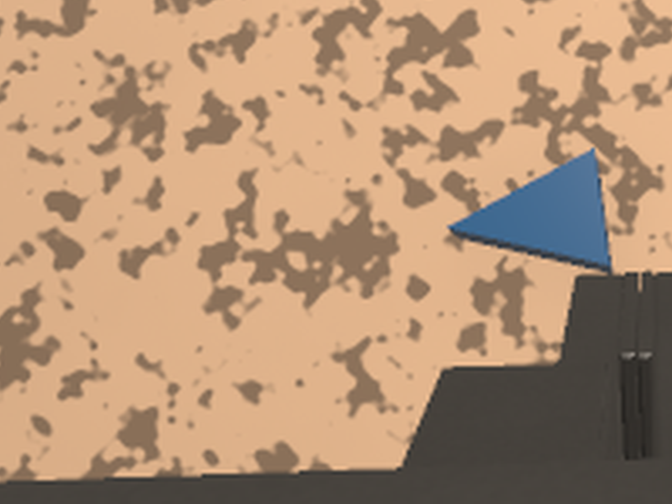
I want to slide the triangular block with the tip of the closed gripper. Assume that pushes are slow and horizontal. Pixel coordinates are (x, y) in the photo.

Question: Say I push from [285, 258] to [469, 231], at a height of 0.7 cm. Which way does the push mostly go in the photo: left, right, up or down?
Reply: right

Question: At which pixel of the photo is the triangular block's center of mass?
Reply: [553, 219]

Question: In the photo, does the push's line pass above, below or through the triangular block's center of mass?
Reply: Through it

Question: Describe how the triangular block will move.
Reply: It slides along with almost no turn.
